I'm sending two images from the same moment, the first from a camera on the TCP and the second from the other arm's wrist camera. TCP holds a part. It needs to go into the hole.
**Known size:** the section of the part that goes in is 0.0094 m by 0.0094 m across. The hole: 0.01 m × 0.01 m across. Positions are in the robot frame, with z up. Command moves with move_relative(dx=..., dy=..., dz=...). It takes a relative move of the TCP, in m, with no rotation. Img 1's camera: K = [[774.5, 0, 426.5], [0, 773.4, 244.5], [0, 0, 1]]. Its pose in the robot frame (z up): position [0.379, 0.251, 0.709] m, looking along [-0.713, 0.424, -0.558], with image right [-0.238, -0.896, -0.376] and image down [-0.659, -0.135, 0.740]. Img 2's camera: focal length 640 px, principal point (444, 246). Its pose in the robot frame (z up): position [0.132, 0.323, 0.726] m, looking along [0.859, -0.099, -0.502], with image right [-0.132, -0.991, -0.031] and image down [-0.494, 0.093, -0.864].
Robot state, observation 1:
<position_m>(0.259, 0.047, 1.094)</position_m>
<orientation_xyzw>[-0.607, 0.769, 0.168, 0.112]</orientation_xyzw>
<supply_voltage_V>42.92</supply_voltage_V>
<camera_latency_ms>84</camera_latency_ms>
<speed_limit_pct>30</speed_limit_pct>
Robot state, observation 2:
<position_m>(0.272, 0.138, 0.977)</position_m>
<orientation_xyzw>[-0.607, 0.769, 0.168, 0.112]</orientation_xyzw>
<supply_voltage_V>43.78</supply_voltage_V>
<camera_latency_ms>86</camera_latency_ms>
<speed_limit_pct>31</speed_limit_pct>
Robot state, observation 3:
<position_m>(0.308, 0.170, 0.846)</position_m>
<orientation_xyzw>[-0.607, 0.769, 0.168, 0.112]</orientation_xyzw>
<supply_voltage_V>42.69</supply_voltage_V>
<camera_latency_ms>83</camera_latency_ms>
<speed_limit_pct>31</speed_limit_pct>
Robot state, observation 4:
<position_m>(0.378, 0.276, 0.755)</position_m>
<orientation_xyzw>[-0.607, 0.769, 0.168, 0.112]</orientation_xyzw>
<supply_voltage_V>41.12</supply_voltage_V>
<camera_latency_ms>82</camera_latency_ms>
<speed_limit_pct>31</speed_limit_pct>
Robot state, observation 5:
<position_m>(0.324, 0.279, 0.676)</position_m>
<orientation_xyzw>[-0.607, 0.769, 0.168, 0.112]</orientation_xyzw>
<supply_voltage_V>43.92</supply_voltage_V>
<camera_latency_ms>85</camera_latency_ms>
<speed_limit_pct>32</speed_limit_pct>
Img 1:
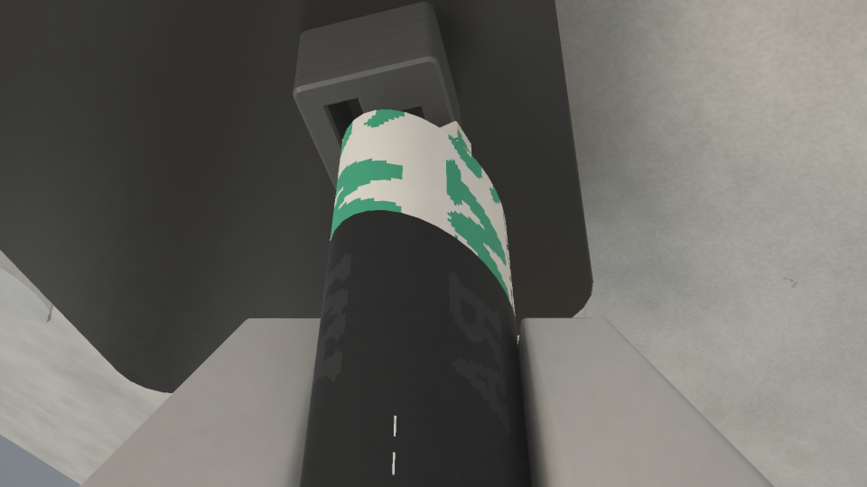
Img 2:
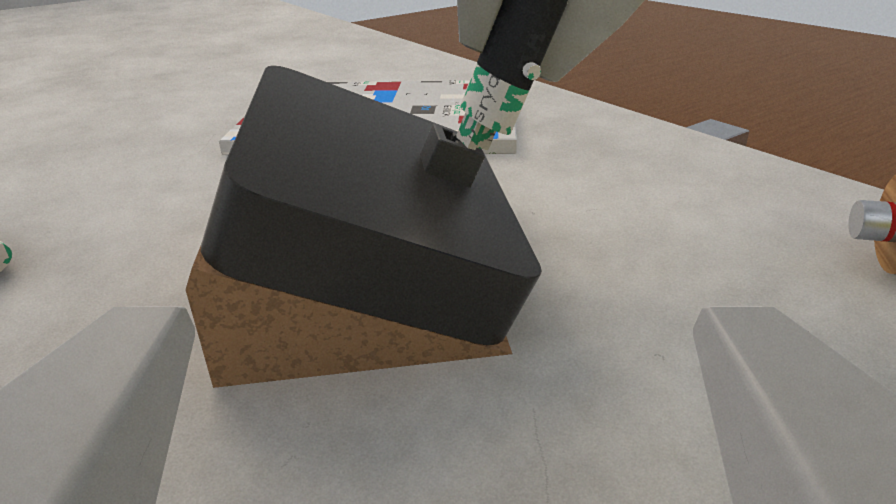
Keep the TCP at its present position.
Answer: move_relative(dx=0.000, dy=0.000, dz=0.000)
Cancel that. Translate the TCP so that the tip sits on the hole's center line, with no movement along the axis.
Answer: move_relative(dx=0.003, dy=0.004, dz=0.002)
